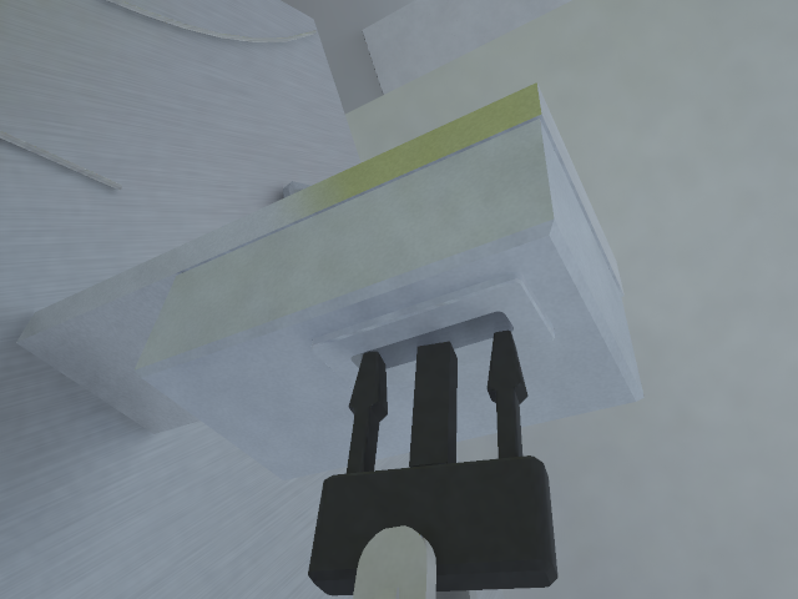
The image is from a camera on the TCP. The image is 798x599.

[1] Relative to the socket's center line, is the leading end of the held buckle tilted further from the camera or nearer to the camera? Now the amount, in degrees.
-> 0°

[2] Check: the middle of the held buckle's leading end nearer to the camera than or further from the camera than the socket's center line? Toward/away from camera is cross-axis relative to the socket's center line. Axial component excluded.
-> nearer

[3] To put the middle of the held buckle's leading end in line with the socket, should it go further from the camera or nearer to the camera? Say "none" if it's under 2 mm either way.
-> none

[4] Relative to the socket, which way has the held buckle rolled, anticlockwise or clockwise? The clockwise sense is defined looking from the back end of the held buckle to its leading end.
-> clockwise

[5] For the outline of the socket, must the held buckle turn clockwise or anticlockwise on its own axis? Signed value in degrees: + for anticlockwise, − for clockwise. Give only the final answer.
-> +11
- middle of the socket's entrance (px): (428, 344)
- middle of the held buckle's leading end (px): (437, 350)
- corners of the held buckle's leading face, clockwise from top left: (362, 353), (510, 329), (516, 347), (371, 369)
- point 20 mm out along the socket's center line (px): (423, 441)
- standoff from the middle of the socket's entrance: 2.4 mm
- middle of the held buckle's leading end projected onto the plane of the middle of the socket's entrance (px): (438, 340)
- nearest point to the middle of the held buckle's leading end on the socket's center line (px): (428, 355)
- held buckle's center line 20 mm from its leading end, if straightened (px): (433, 450)
